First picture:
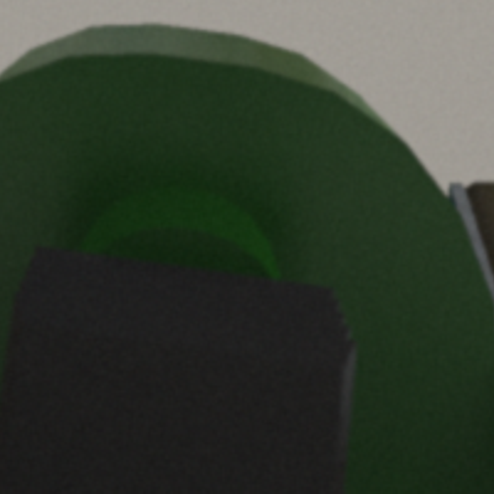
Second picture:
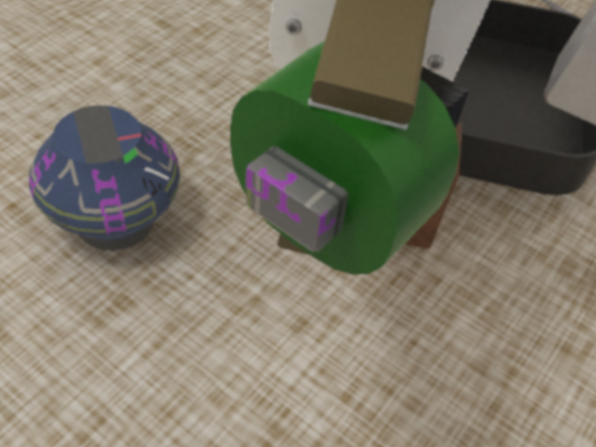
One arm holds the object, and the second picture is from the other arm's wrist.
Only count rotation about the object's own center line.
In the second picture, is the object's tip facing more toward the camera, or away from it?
Toward
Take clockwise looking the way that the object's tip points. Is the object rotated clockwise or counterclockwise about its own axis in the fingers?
Clockwise
